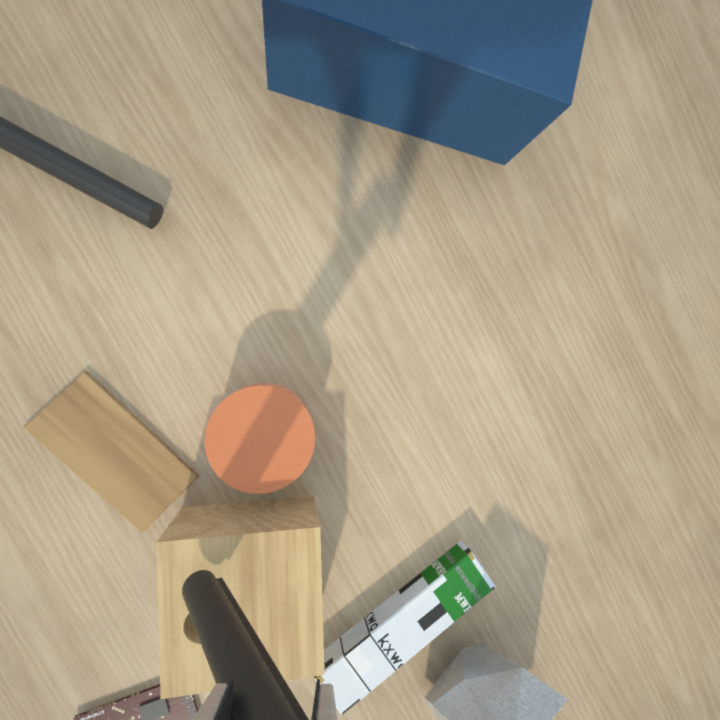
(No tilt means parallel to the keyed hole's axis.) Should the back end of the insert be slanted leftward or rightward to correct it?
It should be slanted leftward.

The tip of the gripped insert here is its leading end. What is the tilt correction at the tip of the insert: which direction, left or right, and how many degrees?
Right, 20°

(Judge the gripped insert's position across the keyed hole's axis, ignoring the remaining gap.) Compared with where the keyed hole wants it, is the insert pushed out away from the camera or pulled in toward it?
Pulled in

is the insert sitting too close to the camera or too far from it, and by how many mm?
too close to the camera, 15.9 mm

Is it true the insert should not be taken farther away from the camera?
No

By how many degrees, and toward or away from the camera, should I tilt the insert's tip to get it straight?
8 degrees, toward the camera.

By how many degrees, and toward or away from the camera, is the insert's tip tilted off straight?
8 degrees, away from the camera.
